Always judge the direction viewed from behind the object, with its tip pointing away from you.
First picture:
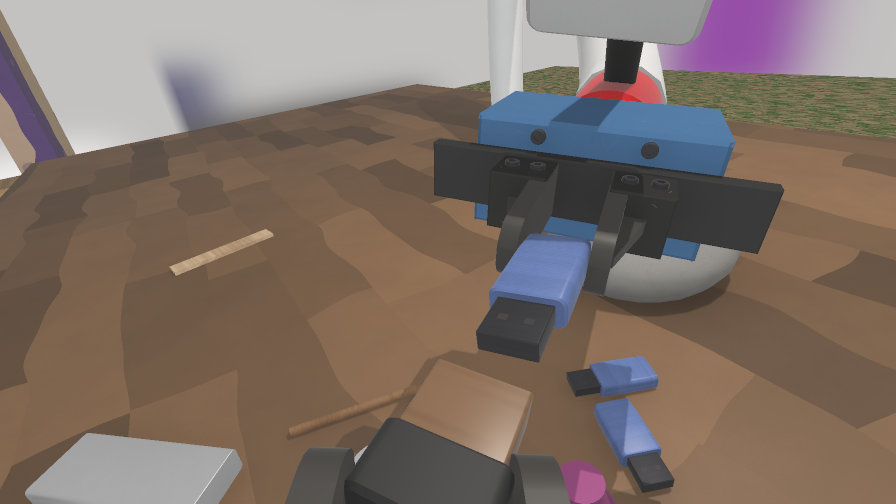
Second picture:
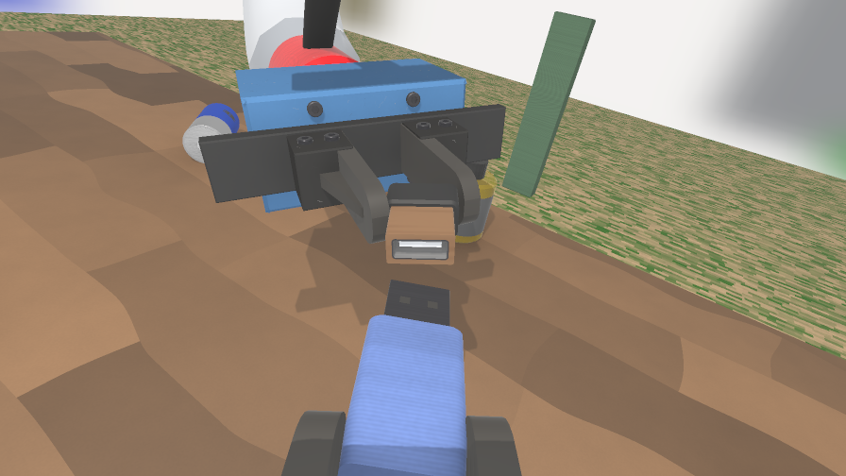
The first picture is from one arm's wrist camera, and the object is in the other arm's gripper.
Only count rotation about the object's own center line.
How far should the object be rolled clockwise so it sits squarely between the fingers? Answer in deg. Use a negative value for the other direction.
-7.8

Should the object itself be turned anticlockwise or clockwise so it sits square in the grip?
Anticlockwise

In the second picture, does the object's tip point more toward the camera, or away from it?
Away
